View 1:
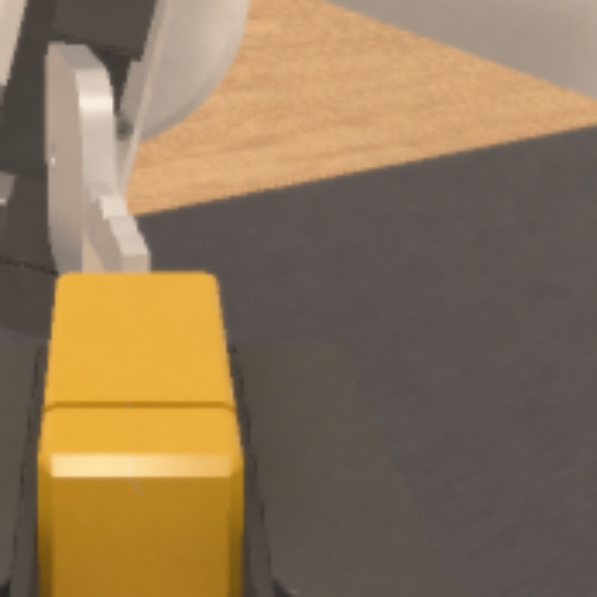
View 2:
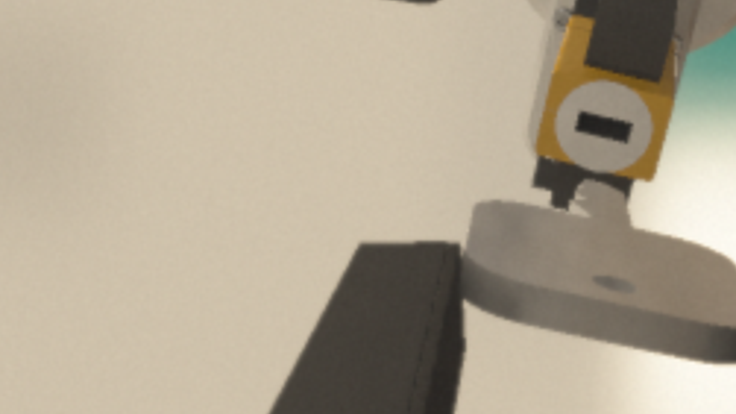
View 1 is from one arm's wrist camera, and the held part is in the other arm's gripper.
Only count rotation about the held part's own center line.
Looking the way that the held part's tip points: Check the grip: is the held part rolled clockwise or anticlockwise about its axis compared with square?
clockwise

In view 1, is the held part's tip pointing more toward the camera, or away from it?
toward
